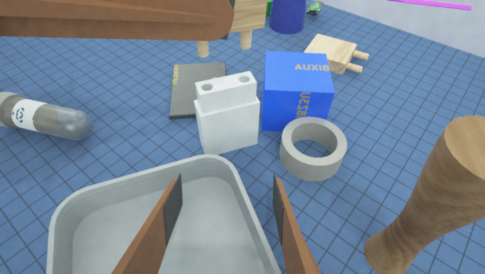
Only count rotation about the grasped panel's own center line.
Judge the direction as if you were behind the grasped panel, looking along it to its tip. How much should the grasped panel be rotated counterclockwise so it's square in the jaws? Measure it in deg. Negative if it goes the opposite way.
-4.9
